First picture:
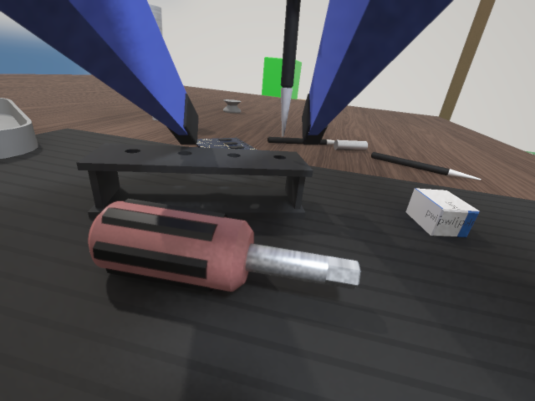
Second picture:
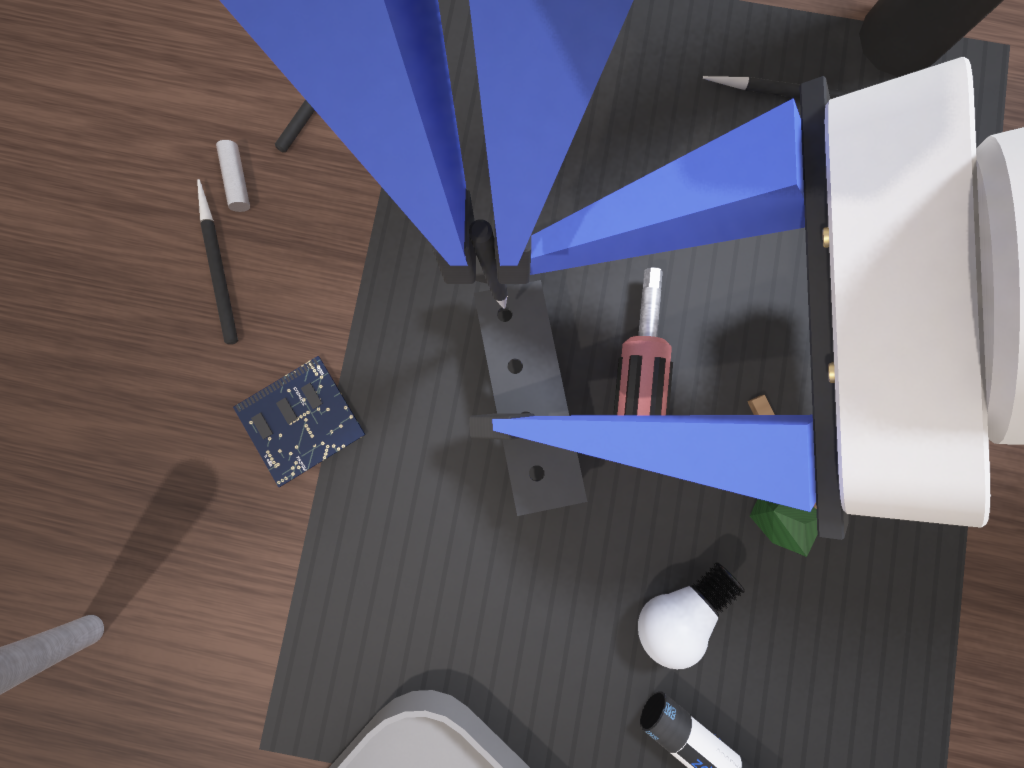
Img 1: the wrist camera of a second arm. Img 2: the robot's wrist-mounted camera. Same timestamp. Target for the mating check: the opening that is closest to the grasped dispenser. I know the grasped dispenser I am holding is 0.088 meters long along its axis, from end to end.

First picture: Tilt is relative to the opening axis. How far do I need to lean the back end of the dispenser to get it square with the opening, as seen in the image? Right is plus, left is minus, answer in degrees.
2°
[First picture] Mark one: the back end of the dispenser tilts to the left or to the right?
left
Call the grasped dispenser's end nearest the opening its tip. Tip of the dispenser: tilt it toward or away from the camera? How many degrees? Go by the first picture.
Away, 2°
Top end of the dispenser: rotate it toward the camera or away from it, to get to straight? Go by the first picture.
Toward
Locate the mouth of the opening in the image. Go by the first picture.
[279, 157]
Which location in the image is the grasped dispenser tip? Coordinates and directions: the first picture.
[282, 136]
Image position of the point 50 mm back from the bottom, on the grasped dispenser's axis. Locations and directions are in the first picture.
[291, 21]
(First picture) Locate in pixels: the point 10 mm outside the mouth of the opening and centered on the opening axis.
[281, 138]
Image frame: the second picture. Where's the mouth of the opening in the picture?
[504, 314]
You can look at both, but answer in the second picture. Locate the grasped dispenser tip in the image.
[504, 307]
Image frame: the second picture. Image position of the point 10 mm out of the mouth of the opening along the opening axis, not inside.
[504, 308]
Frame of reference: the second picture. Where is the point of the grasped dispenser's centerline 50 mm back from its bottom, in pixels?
[493, 273]
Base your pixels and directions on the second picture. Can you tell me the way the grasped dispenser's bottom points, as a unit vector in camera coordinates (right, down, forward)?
[0.04, 0.06, 1.00]
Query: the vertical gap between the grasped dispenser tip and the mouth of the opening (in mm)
11.2 mm
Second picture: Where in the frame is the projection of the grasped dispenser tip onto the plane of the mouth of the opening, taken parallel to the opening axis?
[505, 313]
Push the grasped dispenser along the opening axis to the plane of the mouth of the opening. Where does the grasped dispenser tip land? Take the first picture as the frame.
[280, 157]
